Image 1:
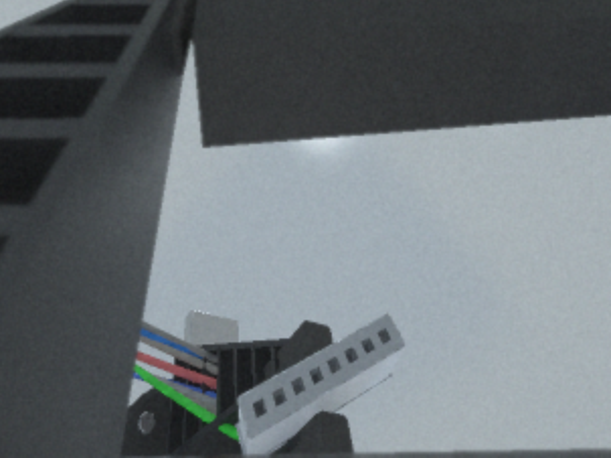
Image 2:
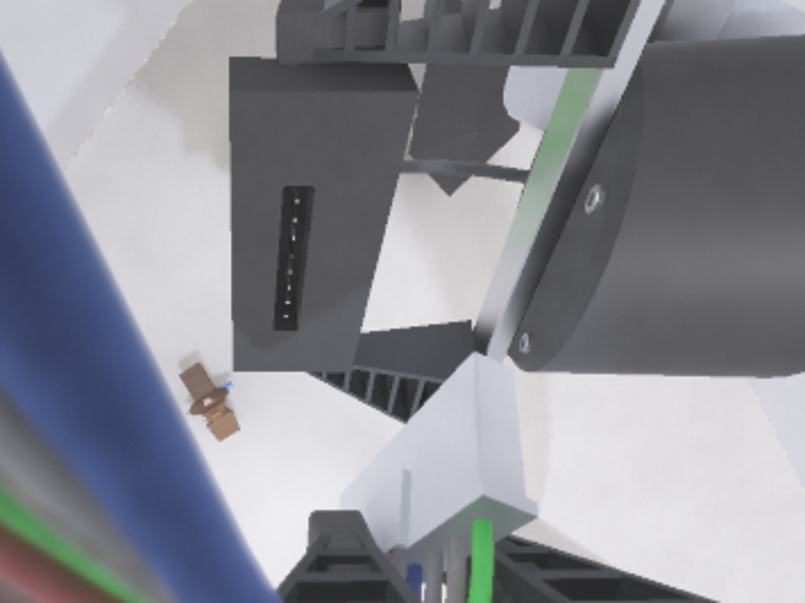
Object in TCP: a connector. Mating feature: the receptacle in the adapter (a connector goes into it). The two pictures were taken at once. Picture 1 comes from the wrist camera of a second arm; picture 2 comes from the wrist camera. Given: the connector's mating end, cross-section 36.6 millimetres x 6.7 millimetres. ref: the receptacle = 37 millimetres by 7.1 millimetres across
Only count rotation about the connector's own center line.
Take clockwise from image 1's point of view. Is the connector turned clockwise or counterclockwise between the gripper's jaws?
Counterclockwise

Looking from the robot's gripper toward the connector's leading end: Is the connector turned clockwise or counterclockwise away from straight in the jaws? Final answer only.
Clockwise

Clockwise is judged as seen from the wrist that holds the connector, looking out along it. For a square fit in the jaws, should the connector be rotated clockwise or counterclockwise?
Counterclockwise
